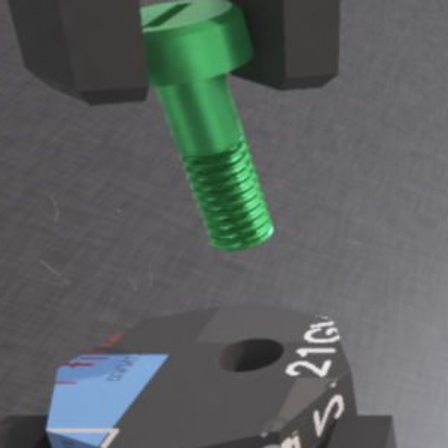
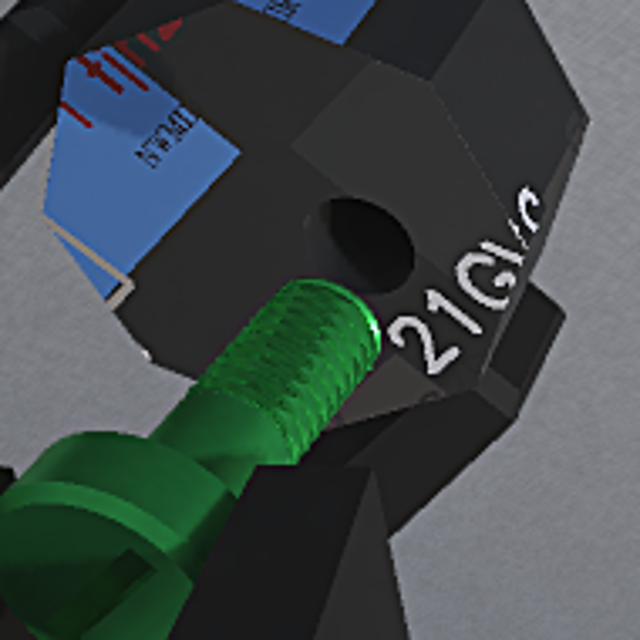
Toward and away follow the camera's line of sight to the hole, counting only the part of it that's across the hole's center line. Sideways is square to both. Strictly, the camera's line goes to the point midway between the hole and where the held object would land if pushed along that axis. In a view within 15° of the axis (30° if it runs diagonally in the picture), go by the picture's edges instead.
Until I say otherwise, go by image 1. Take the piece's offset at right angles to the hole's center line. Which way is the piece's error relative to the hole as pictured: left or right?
Right
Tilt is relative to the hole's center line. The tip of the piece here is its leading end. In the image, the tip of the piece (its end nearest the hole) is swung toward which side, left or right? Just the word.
right
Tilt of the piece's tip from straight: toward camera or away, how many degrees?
Away, 3°
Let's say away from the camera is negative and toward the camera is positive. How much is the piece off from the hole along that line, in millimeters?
-4.5 mm
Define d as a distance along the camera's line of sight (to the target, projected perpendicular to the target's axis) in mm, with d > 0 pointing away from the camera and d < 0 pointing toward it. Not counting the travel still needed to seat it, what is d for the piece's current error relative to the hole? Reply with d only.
4.5
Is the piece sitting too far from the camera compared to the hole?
Yes
